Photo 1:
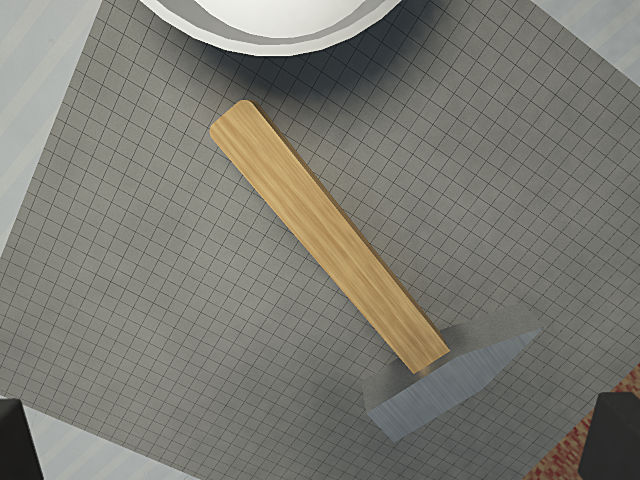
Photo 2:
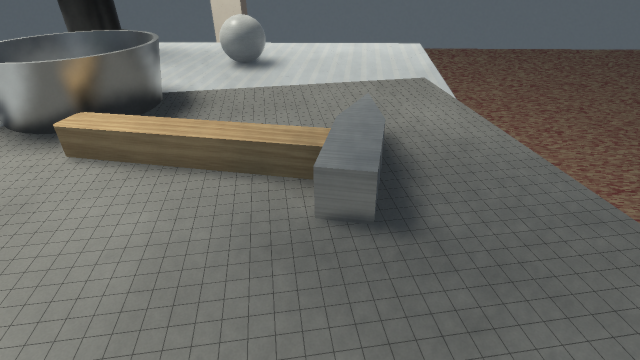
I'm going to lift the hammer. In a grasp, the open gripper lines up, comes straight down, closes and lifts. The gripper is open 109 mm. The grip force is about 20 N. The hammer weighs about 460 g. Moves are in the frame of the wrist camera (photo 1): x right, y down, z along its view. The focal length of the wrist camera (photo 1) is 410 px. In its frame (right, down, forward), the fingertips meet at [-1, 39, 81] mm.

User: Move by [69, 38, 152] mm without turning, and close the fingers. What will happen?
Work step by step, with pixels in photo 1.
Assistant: Open fingertips: [343, 376] and [534, 374]
Their height above the table: 9 mm
Way in: clear.
The fingers overlap it by 17 mm from their tips.
Width at the pads: 50 mm
Once gripped, the pads press on it about 30° from head-on.
Weight: about 460 g
Center of mass: [427, 362], 11 mm horizontally from the middle of where it's gripped
The pads can hold that.
Answer: It's held firmly, and lifts cleanly.
